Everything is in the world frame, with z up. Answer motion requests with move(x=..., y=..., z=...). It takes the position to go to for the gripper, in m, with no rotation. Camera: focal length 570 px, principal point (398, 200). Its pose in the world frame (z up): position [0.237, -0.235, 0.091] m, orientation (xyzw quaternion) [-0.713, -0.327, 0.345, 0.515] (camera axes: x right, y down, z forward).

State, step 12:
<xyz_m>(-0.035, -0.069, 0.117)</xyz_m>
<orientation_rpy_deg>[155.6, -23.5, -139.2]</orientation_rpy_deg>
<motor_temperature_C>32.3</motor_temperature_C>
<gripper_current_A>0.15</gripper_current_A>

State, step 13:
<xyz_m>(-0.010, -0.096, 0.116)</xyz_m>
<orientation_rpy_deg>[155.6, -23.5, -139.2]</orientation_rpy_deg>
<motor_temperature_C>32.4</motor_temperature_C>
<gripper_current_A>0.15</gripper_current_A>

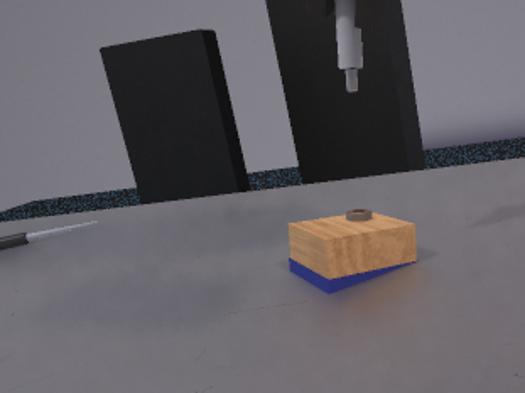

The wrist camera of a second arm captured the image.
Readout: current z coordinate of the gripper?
0.116
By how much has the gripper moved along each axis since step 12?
(0.025, -0.027, -0.001)
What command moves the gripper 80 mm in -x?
move(x=-0.090, y=-0.096, z=0.116)
